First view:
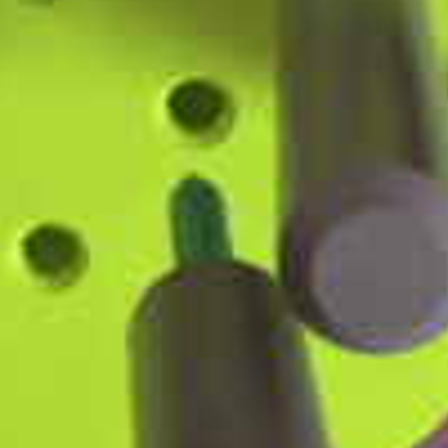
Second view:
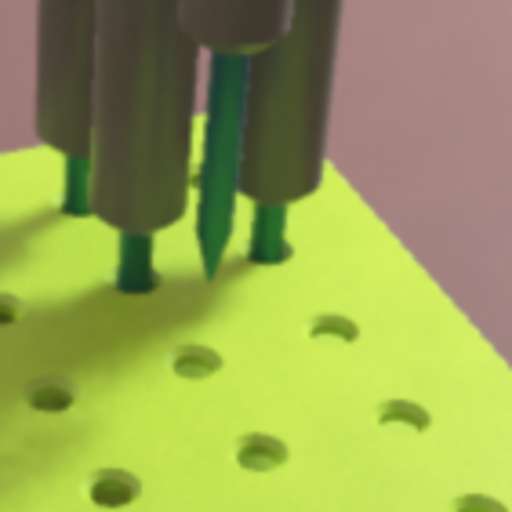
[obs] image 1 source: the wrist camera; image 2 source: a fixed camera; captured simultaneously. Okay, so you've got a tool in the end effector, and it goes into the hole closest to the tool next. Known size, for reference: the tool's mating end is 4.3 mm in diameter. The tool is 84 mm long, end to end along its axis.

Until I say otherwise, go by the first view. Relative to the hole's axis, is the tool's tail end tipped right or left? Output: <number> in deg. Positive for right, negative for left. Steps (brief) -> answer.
Tip at (191, 175)
30 mm back along its center line: (214, 331)
If it were straight, that would be at (178, 339)
The difference has a component of 35.3 px right
At about 15.01 px/mm, that's 35.3 / 15.01 = 2.4 mm
Its tail end leans asin(2.4 / 30) = 5° that way, so its tip points left
=> +5
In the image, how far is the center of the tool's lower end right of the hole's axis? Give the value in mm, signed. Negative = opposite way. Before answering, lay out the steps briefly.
Tip at (191, 175), hole at (194, 111)
Gap along the axis ≈ 11.8 mm
Pushed straight in, it lands at (195, 123)
Its miss has a component of 2.0 px right
Scale that way ≈ 12.13 px/mm
Offset = 2.0 / 12.13 = 0.2 mm
=> +0.2
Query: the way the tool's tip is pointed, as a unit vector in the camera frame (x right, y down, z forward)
[-0.08, -0.26, 0.96]
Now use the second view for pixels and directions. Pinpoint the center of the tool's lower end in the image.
(209, 280)
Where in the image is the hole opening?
(193, 361)
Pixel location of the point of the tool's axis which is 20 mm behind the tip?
(224, 120)
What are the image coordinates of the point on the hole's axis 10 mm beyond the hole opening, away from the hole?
(199, 291)
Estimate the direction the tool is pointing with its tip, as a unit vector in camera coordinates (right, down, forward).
[-0.02, 0.79, 0.62]
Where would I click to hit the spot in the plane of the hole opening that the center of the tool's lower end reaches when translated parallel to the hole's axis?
(202, 363)
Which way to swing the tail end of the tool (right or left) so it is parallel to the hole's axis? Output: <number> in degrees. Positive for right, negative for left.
-1
